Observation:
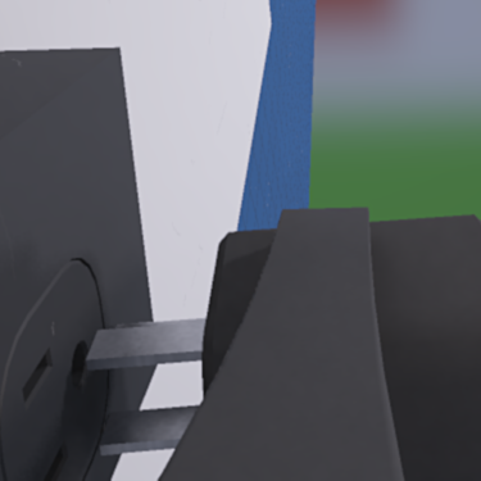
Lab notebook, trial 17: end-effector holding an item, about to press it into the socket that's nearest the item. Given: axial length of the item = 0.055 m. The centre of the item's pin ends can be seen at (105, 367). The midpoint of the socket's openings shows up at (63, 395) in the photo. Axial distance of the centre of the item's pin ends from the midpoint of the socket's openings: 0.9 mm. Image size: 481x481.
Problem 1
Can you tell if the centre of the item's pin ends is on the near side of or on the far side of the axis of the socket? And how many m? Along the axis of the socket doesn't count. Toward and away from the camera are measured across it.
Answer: Far side, 0.0117 m
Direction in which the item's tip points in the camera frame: [-1.00, 0.06, -0.07]
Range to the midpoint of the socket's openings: 10.5 cm
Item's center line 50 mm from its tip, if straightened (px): (477, 360)

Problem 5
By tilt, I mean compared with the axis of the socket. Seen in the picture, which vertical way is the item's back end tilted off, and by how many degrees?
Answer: Up, 3.5°

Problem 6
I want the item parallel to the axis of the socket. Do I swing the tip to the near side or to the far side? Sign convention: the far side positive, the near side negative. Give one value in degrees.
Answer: +4.3

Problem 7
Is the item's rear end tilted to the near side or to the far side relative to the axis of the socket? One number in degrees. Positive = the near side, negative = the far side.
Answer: -4.3
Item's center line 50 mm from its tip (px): (470, 338)
